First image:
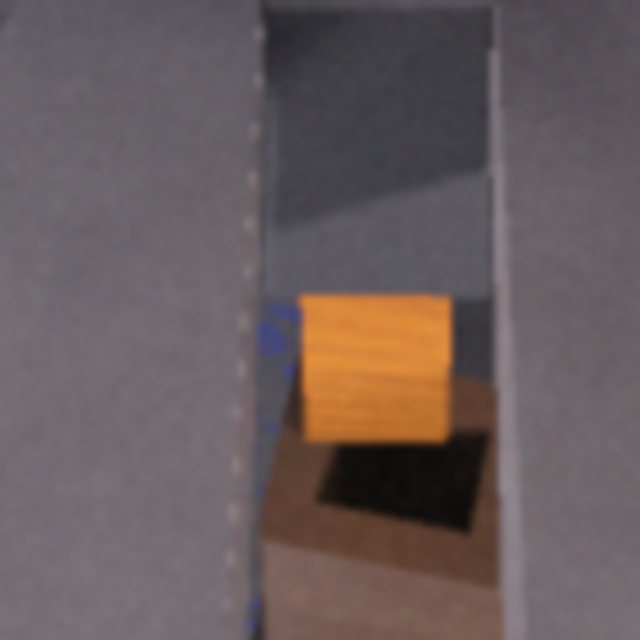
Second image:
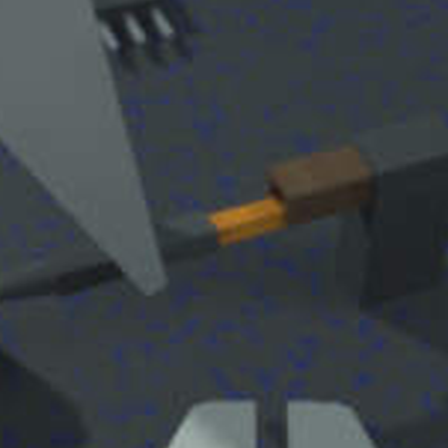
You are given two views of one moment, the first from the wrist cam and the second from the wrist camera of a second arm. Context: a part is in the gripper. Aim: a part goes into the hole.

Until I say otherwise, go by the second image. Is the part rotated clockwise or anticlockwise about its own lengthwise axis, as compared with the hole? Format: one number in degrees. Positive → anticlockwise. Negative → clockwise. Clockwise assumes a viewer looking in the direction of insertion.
11
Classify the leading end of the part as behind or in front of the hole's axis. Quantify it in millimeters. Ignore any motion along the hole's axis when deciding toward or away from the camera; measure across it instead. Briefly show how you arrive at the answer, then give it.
The second image: tip at (279,212), hole at (277,197)
The first image: tip at (376,399), hole at (403,466)
Let g be the gap along the axis, d the offset away from the second image's camera, and s the offset downward in the second image
s ≈ 2.9 mm
In the second image it looks 0.4 mm out along the axis: 0.94 g + 0.33 d = 0.4
In the first image it looks -1.2 mm across the axis (right is positive): 0.81 d - 0.58 s = -1.2
Solving: g = 0.2 mm, d = 0.6 mm
=> 0.6 mm behind
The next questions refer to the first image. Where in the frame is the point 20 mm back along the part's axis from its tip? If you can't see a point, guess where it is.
(377,167)
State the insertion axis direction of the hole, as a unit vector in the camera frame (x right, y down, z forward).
[0.03, 0.62, 0.78]
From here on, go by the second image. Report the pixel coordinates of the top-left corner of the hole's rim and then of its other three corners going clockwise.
(271,179), (285,199), (283,216), (271,196)
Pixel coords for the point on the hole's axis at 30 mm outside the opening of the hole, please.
(139,235)
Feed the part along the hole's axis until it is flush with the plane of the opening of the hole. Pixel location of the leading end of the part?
(280,211)
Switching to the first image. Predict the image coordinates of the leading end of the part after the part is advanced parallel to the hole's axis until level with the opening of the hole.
(376,401)
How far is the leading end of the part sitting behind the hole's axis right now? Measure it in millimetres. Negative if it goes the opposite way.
2.8
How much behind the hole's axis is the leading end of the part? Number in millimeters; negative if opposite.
2.8
